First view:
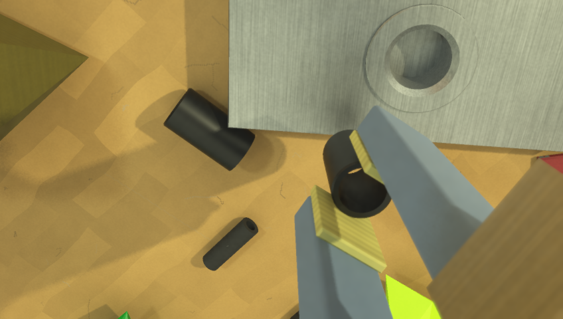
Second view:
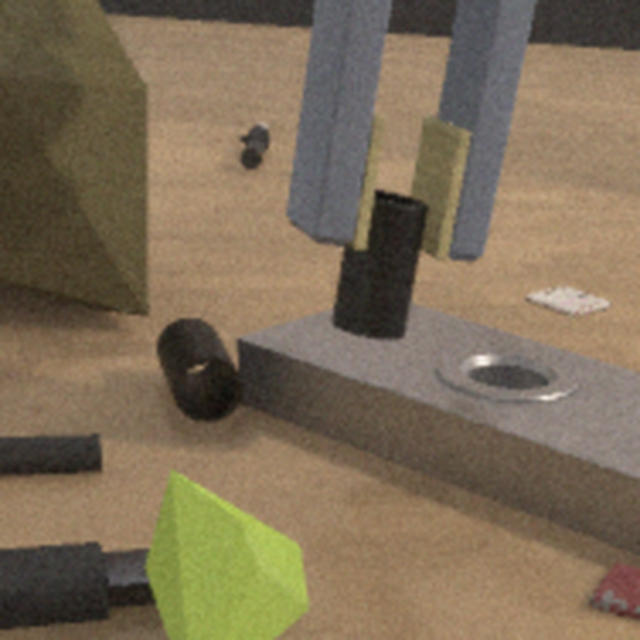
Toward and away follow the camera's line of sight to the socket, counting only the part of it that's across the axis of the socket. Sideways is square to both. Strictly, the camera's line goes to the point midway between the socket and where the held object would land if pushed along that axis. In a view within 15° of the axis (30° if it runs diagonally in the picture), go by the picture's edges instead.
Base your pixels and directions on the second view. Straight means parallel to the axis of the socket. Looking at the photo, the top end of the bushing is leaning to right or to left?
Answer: right
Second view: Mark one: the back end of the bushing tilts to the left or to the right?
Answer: right
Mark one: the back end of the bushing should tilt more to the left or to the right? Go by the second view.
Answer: left
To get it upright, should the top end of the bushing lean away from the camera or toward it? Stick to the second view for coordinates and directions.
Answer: toward
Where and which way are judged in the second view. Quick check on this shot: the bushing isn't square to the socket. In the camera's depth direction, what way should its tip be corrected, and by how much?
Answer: Away from the camera, 5°
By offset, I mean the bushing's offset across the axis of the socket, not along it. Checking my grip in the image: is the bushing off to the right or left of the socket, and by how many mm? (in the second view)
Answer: Left, 30.1 mm
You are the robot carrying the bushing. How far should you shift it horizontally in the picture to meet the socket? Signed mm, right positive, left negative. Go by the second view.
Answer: +30.1 mm
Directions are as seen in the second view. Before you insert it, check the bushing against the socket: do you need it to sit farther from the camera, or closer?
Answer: Farther
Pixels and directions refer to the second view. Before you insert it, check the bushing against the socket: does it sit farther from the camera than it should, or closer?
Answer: Closer
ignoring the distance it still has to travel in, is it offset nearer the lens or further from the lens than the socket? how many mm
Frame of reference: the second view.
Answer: nearer the lens, 10.5 mm
